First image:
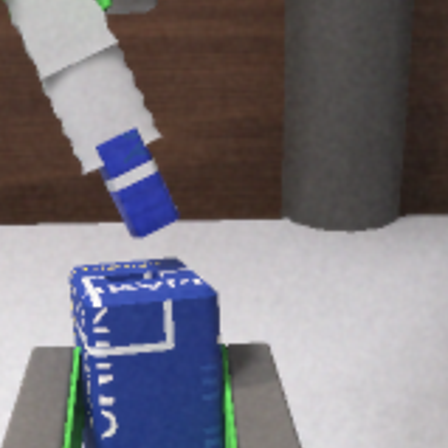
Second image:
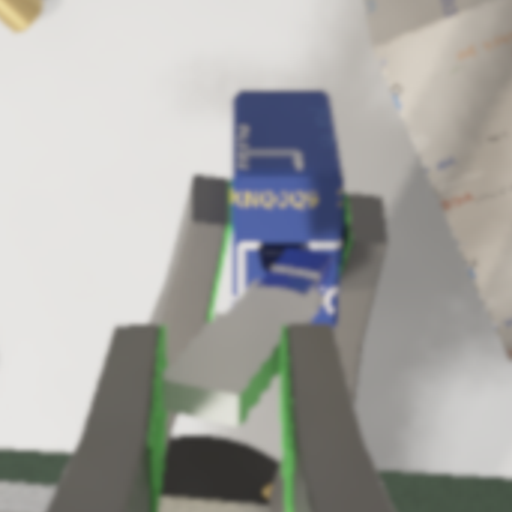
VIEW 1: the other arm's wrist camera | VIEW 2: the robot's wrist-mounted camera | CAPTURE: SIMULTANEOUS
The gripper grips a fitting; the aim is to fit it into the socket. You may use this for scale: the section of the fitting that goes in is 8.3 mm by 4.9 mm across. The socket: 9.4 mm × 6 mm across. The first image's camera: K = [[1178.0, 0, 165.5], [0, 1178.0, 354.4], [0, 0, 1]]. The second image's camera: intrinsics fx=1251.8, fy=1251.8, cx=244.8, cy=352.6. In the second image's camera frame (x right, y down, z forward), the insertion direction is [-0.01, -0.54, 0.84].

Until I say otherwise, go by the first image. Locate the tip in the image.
[157, 228]
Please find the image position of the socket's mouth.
[135, 276]
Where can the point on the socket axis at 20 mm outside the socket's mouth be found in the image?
[125, 145]
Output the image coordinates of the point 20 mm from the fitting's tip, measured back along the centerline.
[101, 108]
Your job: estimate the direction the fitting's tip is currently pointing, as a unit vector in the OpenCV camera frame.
[0.43, 0.88, 0.22]
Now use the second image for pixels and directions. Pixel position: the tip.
[310, 263]
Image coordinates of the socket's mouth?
[283, 257]
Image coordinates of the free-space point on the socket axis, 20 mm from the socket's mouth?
[287, 315]
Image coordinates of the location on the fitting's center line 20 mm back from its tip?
[270, 313]
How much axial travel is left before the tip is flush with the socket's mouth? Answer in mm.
7 mm
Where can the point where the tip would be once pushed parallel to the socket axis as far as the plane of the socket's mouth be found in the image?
[309, 244]
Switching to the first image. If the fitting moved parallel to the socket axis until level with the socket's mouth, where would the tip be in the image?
[160, 271]
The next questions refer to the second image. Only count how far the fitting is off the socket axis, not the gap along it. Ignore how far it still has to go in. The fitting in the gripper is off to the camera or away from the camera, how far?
To the camera, 2 mm.
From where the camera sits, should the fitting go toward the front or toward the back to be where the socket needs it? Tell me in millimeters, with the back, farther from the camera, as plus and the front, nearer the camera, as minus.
+2 mm
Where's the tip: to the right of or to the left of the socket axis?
right
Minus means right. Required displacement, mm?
5 mm
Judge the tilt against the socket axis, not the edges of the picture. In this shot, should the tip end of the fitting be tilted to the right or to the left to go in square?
It should be tilted to the left.
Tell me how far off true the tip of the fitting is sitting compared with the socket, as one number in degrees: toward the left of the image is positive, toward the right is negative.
-21°
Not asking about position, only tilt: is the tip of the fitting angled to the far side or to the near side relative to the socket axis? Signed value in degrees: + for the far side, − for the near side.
+5
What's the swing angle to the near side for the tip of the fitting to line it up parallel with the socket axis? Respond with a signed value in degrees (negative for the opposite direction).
+5
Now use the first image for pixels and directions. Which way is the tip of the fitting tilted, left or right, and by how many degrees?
Right, 22 degrees
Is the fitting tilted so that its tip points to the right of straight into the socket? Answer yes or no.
yes
